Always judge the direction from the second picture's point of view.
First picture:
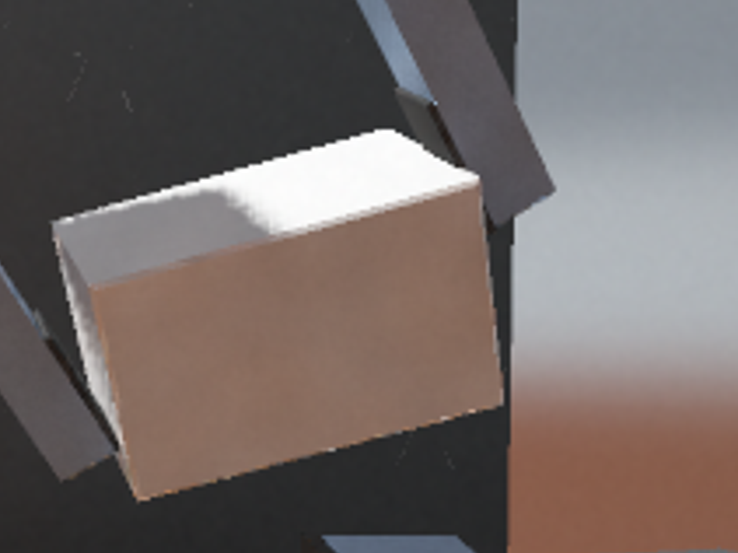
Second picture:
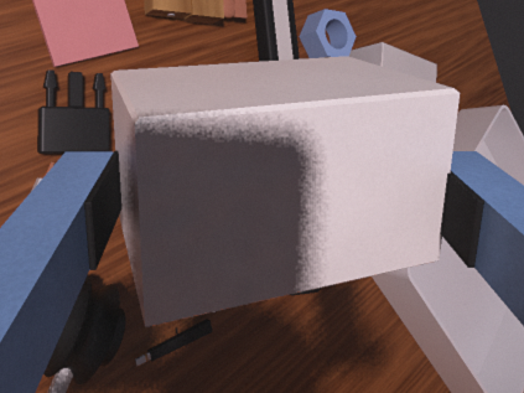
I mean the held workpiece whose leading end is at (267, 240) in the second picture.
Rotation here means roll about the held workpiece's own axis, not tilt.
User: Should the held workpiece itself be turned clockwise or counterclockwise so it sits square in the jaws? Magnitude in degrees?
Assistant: clockwise, 18°
